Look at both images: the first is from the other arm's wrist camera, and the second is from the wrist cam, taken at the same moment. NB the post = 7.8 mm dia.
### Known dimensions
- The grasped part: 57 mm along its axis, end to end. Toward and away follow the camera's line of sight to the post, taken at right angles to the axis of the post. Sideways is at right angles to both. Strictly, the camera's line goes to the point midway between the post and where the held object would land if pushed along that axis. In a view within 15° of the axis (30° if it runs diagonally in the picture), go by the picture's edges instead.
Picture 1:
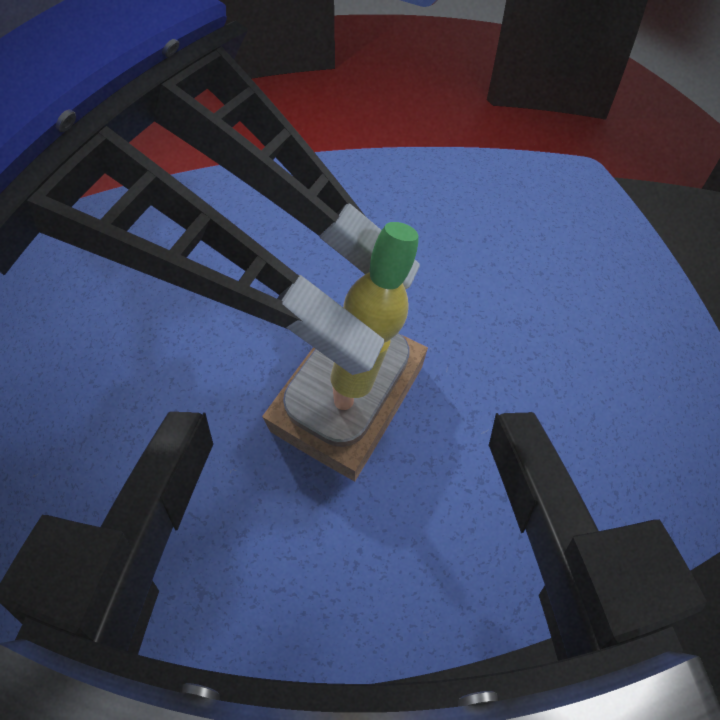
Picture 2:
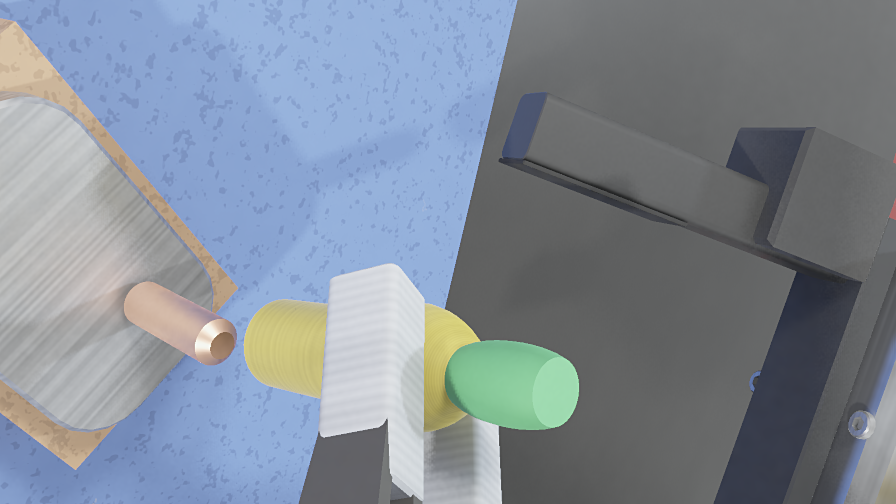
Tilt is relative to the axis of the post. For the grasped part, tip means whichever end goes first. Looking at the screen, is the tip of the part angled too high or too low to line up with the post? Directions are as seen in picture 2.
Too low
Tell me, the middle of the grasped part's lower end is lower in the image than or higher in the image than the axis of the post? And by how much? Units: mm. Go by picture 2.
higher, 4.6 mm
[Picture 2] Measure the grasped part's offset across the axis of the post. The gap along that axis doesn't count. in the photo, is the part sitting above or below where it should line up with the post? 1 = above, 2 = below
1
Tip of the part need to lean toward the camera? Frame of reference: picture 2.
Yes
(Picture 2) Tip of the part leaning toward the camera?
No
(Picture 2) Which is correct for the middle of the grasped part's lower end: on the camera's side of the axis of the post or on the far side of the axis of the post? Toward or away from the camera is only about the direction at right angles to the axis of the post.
far side
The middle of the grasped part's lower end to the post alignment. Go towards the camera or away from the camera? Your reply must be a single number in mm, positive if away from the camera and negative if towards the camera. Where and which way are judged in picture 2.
-5.2
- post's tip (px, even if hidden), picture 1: (342, 372)
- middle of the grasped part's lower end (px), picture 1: (351, 380)
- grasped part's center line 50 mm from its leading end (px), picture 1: (393, 255)
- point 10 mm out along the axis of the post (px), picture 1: (341, 358)
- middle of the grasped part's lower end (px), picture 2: (282, 343)
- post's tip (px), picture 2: (222, 345)
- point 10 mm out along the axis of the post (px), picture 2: (260, 366)
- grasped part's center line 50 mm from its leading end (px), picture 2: (511, 384)
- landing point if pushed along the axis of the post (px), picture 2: (258, 331)
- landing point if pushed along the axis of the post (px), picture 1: (351, 389)
